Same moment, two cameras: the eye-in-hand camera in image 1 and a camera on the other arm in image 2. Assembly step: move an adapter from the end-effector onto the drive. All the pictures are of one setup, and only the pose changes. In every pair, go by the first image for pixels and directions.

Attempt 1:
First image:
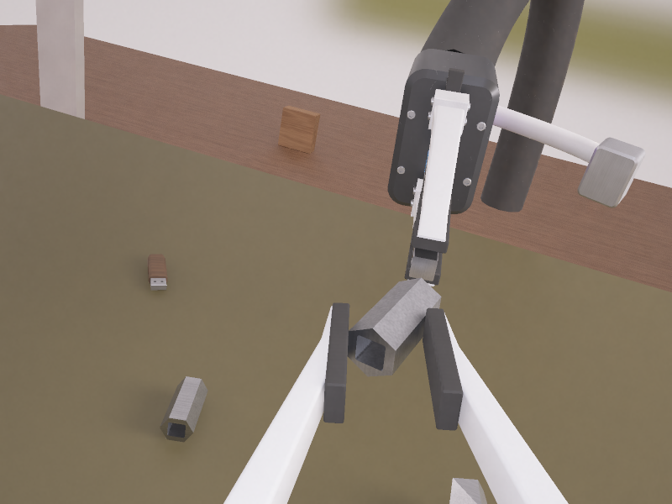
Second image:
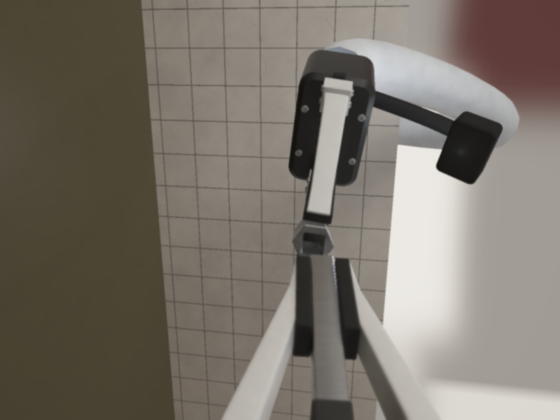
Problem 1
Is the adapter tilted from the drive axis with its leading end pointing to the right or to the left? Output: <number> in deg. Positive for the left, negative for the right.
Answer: -20

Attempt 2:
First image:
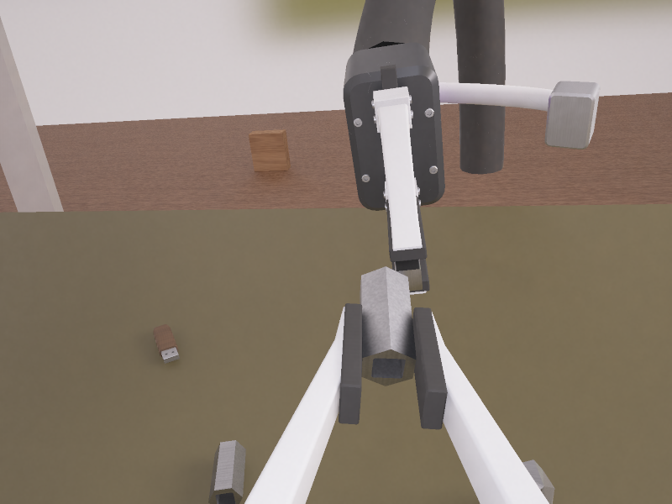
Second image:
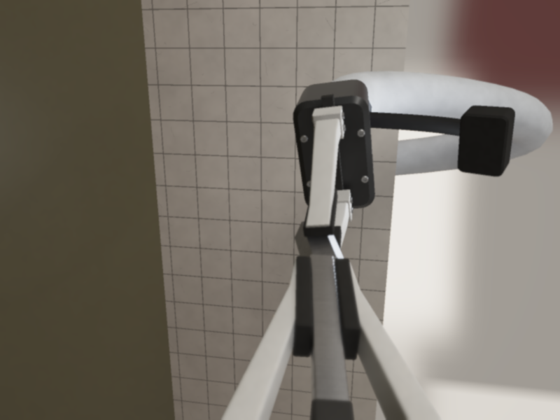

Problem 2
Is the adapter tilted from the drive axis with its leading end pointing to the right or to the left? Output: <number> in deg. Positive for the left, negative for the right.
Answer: 0

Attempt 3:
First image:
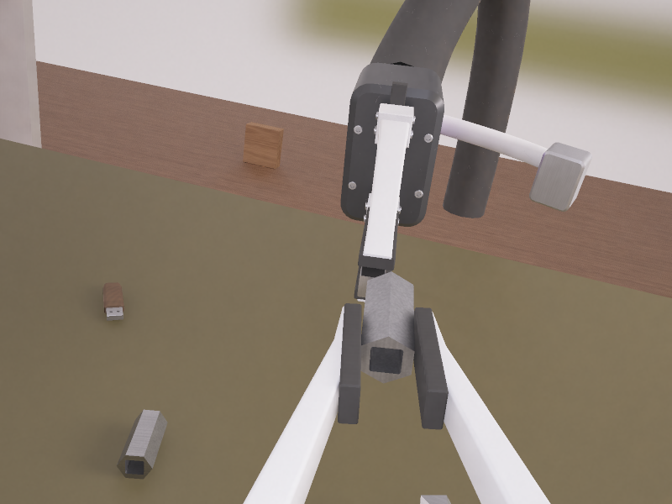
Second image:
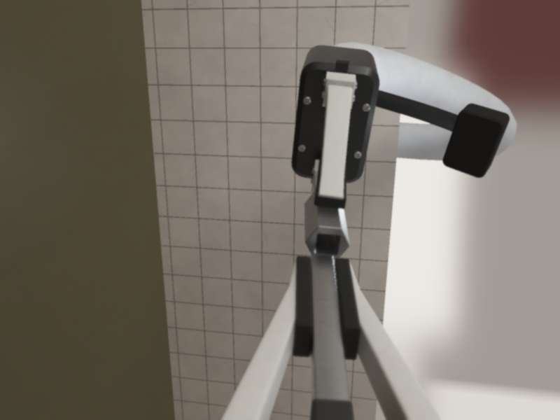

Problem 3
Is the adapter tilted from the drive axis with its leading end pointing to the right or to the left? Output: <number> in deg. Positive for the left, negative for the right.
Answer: +1

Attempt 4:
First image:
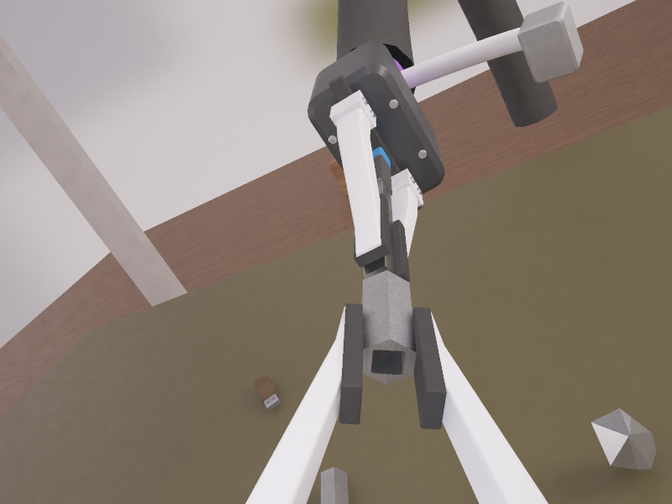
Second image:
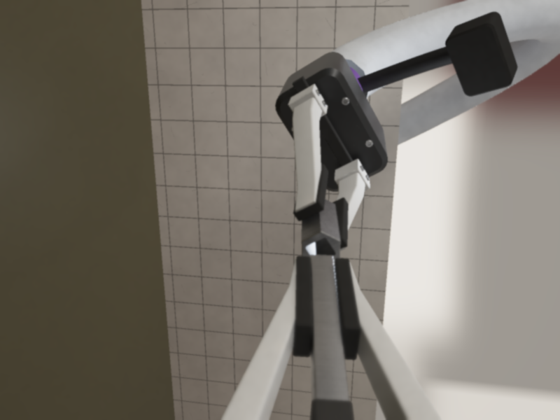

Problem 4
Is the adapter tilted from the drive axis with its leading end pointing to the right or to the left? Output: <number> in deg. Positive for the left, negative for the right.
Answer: 0

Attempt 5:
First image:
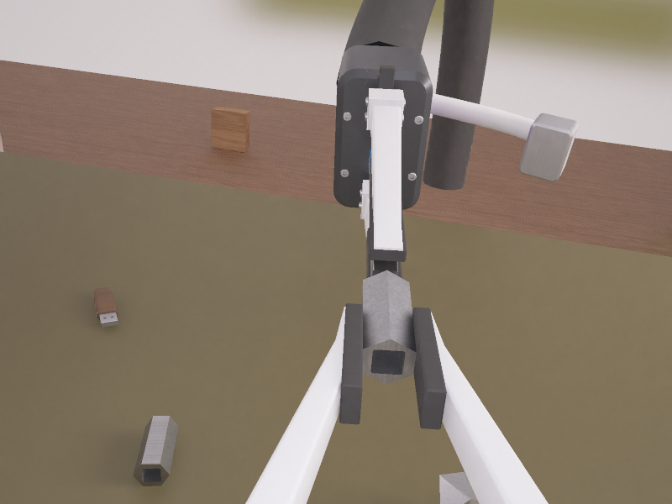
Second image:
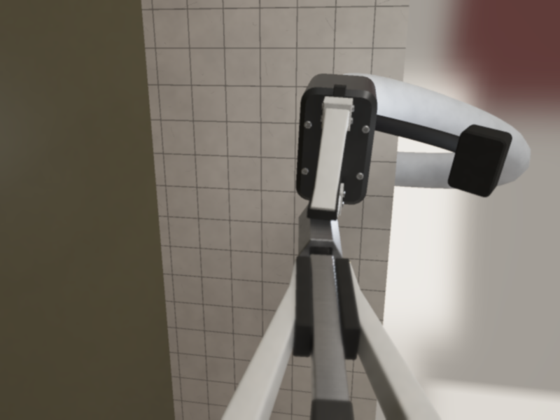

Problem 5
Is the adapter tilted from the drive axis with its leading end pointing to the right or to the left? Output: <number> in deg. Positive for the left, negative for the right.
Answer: 0

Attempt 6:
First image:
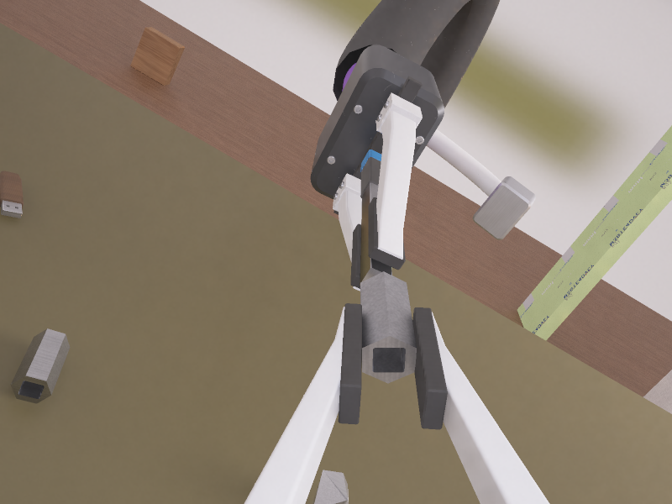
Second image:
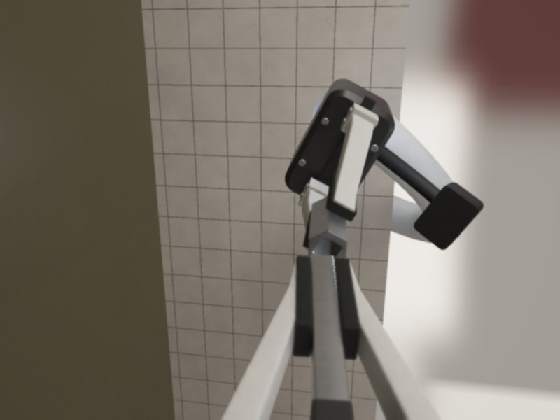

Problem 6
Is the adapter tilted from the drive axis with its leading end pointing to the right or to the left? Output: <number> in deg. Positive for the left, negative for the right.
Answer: +2
